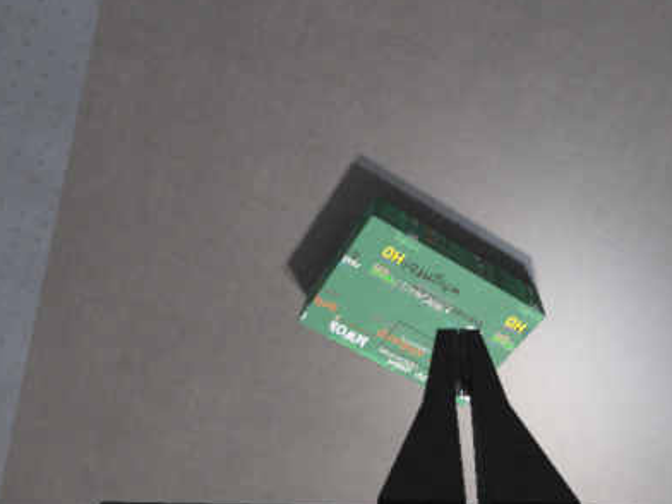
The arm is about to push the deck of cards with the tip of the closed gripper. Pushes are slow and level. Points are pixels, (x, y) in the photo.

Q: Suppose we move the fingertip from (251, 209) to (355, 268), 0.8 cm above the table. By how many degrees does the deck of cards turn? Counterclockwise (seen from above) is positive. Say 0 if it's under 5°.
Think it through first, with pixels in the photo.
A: In the photo, it goes mostly right.
The center of mass is at (421, 306).
The push's line passes through the center of mass.
Pushing right, through the center of mass, slides it with almost no turn.
Answer: 0
